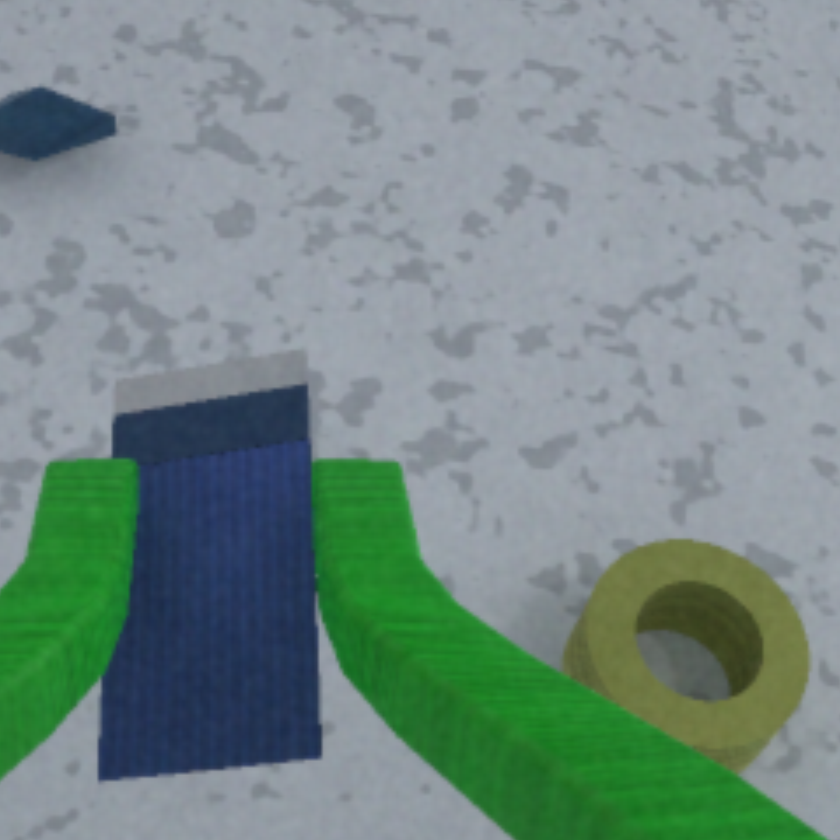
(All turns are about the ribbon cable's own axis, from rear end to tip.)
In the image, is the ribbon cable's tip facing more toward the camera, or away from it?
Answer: Away

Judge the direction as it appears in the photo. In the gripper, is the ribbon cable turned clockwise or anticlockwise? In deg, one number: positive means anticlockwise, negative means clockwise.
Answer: 15

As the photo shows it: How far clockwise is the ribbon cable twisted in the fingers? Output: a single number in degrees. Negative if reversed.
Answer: -15

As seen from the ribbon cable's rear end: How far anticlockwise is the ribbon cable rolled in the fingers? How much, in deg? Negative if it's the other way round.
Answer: 15
